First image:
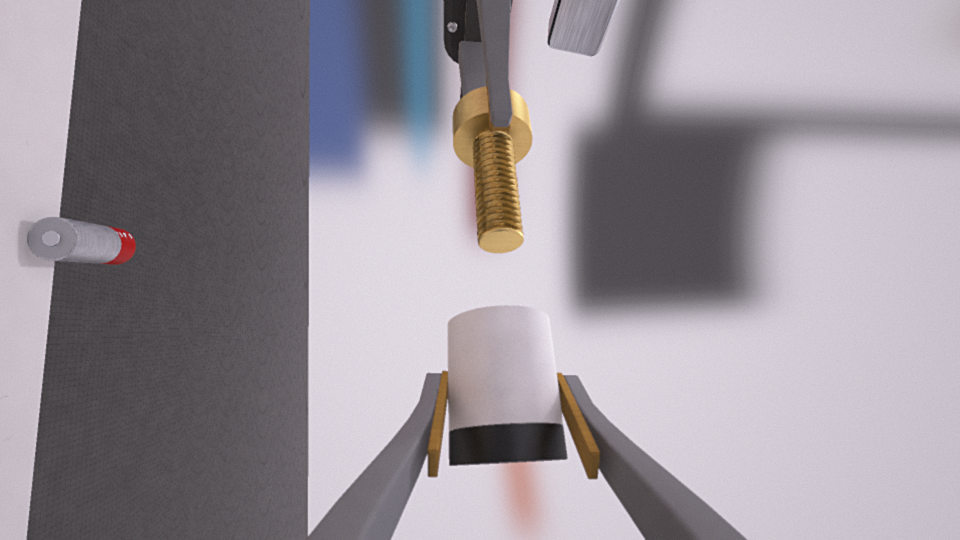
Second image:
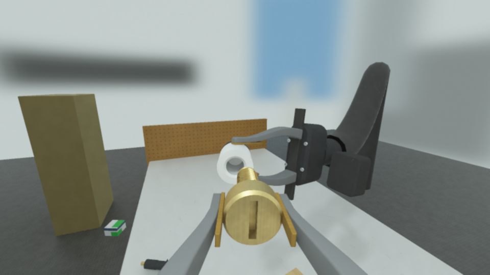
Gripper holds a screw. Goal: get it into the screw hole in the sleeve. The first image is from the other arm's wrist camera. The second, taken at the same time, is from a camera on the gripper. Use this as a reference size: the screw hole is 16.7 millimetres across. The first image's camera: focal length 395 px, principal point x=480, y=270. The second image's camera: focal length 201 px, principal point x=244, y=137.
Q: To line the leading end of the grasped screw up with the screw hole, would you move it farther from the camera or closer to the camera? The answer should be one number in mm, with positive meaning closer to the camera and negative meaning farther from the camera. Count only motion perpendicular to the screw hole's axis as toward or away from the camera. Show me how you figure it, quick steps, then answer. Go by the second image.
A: The second image: tip at x=246, y=176, screw hole at x=235, y=167
The first image: tip at x=501, y=242, screw hole at x=498, y=324
Let g be the gap along the axis, d the offset away from the second image's camera, and s the offset to the right in the second image
s ≈ 9.3 mm
In the second image it looks 6.9 mm out along the axis: 0.32 g + 0.94 d - 0.07 s = 6.9
In the first image it looks 26.6 mm out along the axis: 0.95 g + 0.08 d + 0.31 s = 26.6
Solving: g = 25.0 mm, d = -0.5 mm
Final answer: -0.5

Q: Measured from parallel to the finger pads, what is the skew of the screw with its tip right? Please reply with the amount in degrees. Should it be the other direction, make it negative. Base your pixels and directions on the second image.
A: 0
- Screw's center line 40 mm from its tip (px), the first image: x=493, y=151
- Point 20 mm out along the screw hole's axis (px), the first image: x=494, y=269
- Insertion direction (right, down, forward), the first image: [0.05, 0.89, -0.45]
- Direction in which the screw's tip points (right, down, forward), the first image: [0.05, 0.89, -0.45]
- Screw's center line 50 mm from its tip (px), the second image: x=251, y=210
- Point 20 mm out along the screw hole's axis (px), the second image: x=235, y=175
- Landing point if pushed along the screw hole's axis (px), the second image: x=245, y=165
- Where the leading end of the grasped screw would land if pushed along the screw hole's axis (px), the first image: x=506, y=313

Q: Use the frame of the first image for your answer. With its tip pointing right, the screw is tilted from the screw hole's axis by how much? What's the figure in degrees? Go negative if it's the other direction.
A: 0
